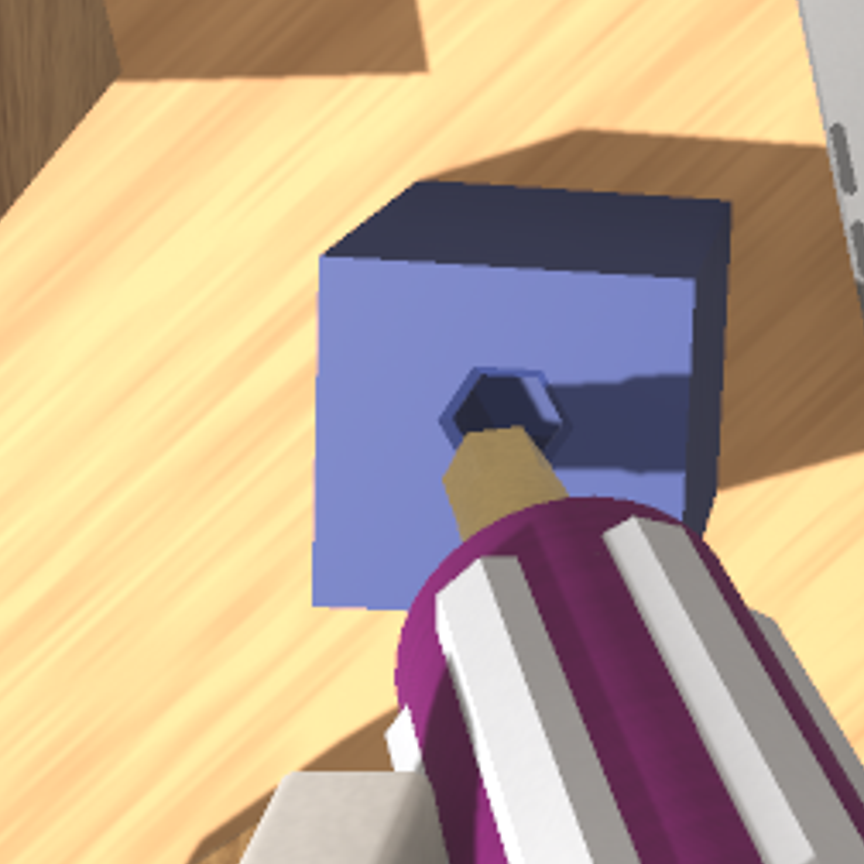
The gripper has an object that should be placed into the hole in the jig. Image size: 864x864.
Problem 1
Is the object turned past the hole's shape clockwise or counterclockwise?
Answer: counterclockwise
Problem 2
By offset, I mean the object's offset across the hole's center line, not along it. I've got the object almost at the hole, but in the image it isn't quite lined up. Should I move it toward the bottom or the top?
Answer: top
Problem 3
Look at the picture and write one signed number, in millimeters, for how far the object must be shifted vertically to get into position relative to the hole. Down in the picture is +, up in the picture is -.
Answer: -1.6 mm
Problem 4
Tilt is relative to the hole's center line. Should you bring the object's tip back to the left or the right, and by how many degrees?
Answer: The right, 19°
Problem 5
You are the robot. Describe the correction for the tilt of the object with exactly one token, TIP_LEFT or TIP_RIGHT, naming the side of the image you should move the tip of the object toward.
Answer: TIP_RIGHT
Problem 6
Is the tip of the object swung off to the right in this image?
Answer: No.
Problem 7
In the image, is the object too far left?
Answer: No
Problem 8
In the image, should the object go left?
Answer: Yes
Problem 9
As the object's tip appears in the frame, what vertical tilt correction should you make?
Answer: Tip tilted down
